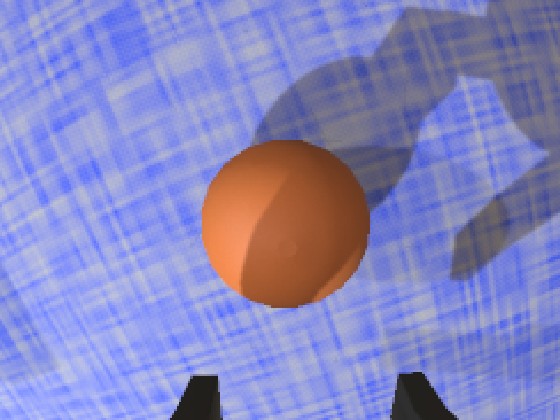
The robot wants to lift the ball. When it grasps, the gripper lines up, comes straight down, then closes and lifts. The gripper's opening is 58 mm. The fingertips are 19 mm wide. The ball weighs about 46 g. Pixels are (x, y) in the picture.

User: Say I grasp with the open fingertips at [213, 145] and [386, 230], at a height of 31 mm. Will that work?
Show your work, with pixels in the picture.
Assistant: Way in: clear.
The fingers overlap it by 21 mm from their tips.
Width at the pads: 49 mm
Once gripped, the pads press on it about 15° from head-on.
Weight: about 46 g
Center of mass: [285, 223], 13 mm horizontally from the middle of where it's gripped
The pads can hold that.
Answer: Yes.
